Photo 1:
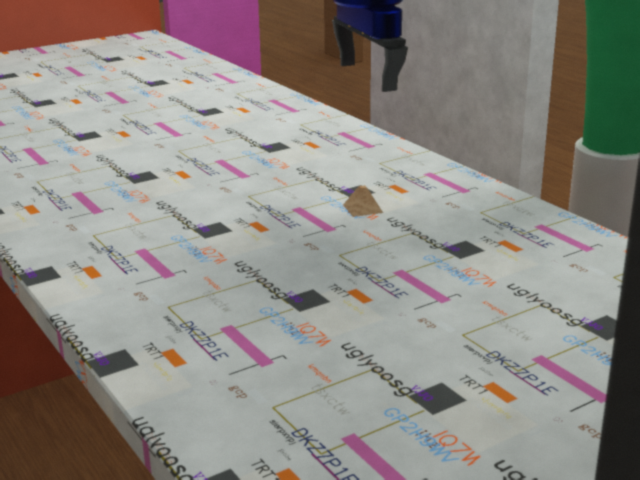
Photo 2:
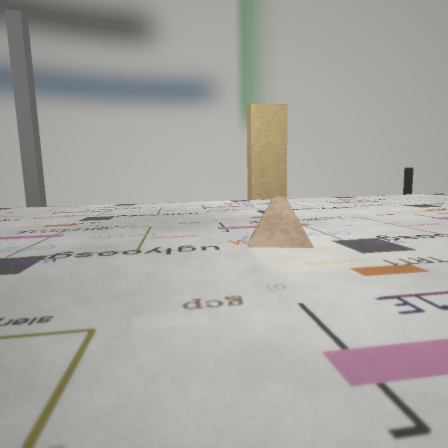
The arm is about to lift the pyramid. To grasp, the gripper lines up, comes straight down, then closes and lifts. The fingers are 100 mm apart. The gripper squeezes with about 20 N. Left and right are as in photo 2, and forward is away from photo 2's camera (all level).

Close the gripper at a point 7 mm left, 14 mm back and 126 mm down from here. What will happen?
The fingers miss it, and close on air.
